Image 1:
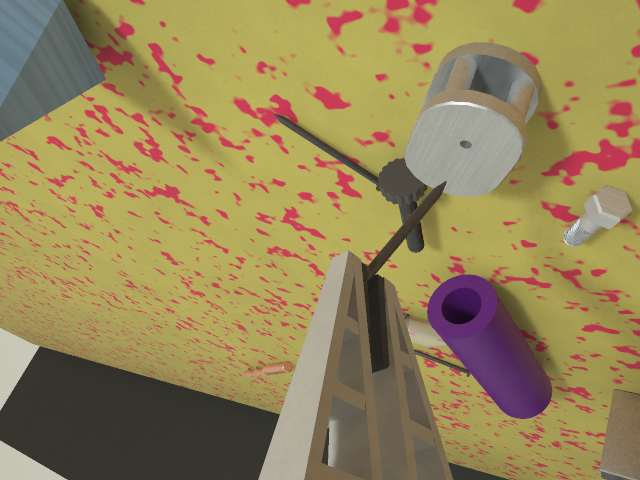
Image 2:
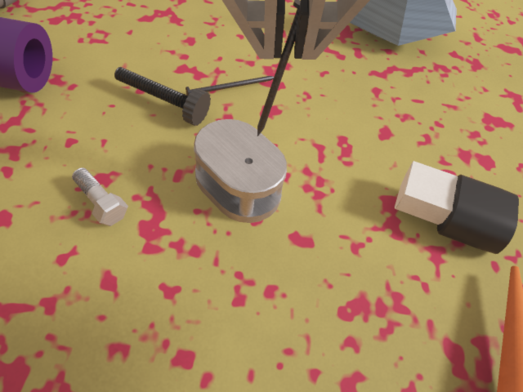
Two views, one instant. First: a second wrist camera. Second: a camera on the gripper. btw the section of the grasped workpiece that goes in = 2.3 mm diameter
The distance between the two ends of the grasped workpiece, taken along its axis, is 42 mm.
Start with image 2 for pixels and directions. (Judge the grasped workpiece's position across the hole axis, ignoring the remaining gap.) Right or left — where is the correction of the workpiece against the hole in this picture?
Left
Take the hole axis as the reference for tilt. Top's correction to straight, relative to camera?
14° toward the camera.
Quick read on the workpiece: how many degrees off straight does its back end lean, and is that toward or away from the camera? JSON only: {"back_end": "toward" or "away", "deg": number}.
{"back_end": "away", "deg": 14}
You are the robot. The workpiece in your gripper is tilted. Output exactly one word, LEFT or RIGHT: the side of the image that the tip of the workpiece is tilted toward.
LEFT
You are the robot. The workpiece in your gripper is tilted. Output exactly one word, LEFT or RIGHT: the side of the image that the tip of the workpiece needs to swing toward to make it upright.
RIGHT
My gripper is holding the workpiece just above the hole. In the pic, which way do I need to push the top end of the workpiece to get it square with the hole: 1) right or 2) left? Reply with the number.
2
